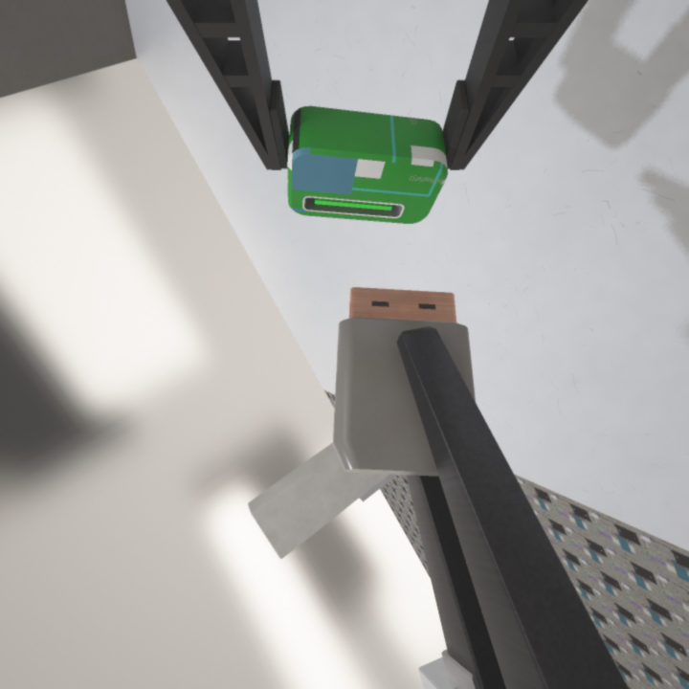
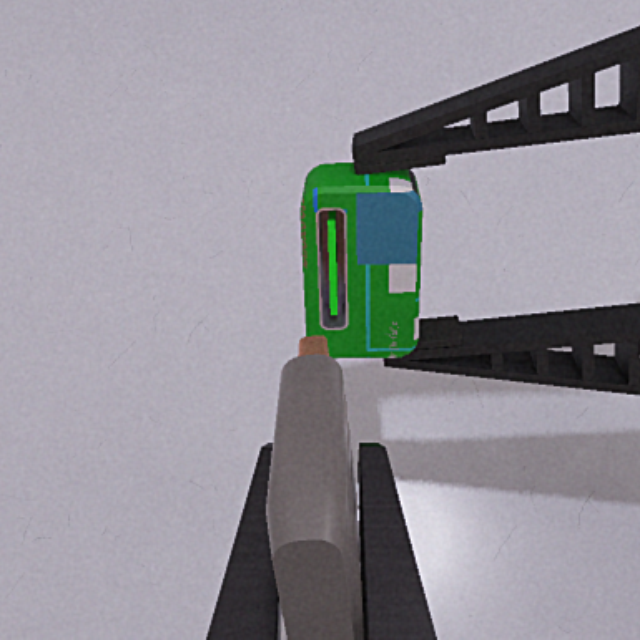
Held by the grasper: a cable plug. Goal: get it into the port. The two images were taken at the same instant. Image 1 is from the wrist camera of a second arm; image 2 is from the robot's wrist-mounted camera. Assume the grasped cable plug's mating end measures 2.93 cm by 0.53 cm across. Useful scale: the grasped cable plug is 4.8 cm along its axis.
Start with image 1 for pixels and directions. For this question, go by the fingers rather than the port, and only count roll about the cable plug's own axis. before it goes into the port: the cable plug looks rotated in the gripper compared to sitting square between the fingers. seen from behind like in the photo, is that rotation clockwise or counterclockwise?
counterclockwise
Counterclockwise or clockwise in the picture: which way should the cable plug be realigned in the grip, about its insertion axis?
clockwise
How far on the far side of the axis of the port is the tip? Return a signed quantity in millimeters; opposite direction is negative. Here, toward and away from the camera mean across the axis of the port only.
5
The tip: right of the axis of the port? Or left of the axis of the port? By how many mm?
Right, 13 mm
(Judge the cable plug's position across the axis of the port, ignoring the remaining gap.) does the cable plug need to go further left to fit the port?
yes
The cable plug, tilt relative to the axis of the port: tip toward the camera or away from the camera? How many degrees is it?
Away, 2°
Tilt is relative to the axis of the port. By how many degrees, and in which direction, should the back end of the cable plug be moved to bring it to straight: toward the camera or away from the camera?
2°, away from the camera
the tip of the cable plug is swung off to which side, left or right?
right
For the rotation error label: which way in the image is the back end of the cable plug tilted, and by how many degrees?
Left, 2°
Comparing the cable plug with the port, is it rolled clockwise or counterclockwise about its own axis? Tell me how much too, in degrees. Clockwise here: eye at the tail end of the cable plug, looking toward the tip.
Counterclockwise, 5°
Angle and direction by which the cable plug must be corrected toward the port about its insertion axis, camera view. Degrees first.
5° clockwise
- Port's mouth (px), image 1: (353, 207)
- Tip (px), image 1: (401, 294)
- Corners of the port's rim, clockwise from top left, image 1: (304, 196), (403, 205), (398, 217), (304, 209)
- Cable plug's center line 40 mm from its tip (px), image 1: (405, 437)
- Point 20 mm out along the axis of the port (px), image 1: (354, 264)
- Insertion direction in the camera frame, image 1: [-0.01, -0.93, 0.38]
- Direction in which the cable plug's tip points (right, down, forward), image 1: [0.04, -0.91, 0.41]
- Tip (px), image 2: (321, 400)
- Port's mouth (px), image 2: (332, 271)
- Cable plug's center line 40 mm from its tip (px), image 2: (318, 570)
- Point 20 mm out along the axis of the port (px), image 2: (330, 319)
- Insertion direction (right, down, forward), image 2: [0.01, -0.43, 0.90]
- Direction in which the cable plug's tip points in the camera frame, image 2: [-0.02, -0.39, 0.92]
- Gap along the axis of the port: 28 mm
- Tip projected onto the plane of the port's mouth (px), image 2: (325, 323)
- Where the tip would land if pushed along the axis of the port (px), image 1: (396, 215)
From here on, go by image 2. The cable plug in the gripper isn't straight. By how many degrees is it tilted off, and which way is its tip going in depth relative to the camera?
3°, tip away from the camera
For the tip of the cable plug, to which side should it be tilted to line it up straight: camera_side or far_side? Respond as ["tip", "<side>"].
["tip", "camera_side"]
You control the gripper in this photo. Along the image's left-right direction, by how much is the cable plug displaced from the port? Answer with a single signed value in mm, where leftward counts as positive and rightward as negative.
+1 mm
